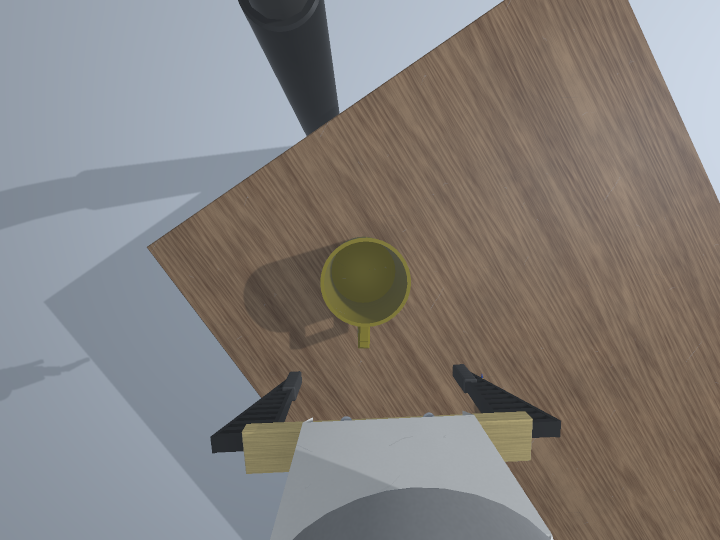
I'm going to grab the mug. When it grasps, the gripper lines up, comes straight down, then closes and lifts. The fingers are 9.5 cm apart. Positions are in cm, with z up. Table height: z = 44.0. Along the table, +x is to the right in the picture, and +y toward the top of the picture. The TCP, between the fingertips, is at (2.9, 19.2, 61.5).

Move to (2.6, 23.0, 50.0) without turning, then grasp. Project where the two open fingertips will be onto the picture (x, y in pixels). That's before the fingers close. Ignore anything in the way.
(320, 283) and (412, 280)

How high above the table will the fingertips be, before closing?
6.0 cm

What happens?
It's held firmly, and lifts cleanly.

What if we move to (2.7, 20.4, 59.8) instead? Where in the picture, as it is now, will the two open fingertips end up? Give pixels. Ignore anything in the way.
(304, 346) and (442, 340)

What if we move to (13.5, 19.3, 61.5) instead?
(470, 372) and (619, 366)

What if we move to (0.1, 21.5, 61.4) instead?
(256, 340) and (409, 334)

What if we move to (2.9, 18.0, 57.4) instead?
(312, 363) and (433, 358)
